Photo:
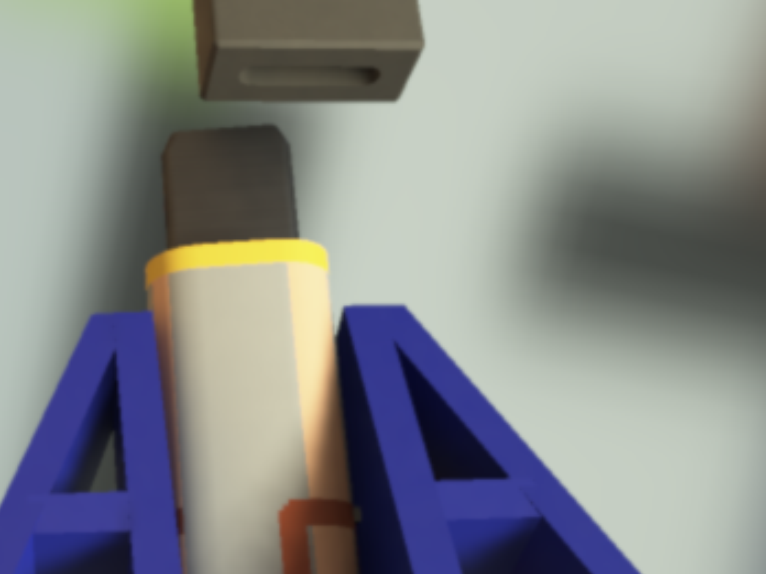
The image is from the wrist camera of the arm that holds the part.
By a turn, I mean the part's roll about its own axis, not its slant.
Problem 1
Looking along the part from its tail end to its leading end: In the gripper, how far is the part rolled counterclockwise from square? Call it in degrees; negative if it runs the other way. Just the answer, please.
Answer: 6

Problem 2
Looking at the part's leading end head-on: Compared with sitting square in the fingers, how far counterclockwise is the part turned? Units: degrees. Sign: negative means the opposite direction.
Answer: -6

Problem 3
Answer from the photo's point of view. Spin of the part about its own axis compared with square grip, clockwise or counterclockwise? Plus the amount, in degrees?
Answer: Counterclockwise, 6°
